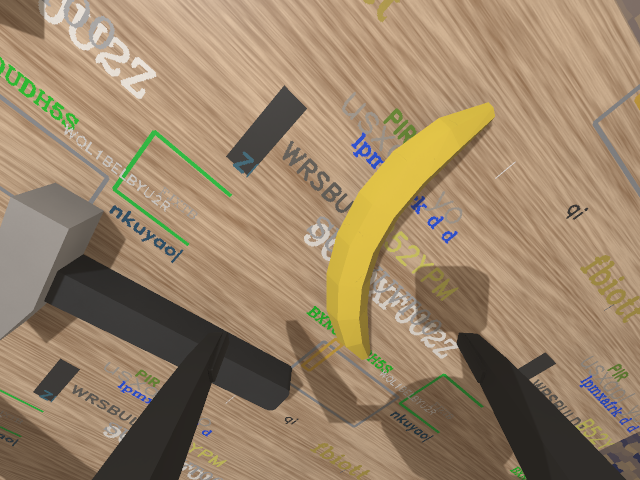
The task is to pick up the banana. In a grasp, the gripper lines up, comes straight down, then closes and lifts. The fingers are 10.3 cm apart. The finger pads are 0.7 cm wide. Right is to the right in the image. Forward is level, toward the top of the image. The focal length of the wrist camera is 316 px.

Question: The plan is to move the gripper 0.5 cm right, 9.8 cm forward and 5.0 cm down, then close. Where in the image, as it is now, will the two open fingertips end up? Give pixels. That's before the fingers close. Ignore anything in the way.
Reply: (242, 99) and (462, 99)

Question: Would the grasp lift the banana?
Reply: No

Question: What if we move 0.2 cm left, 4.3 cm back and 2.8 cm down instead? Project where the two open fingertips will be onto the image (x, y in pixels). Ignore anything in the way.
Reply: (246, 361) and (421, 361)

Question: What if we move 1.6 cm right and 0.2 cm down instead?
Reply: (264, 333) and (490, 334)

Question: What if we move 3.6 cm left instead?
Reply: (149, 336) and (377, 337)

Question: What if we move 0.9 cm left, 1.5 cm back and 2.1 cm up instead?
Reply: (197, 401) and (448, 402)
